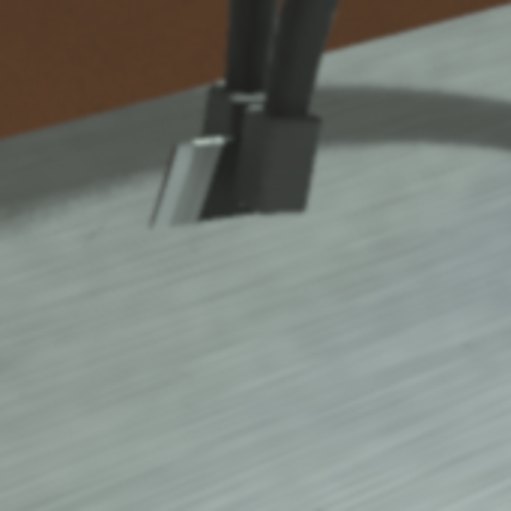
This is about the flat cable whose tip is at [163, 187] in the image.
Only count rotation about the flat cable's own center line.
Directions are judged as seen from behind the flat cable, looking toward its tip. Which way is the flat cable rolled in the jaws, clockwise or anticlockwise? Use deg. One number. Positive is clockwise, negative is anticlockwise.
-16
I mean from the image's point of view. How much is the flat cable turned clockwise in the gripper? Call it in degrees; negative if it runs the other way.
16
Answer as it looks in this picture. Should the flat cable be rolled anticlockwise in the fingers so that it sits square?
Yes
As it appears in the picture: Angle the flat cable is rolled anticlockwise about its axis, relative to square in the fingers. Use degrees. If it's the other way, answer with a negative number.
-16
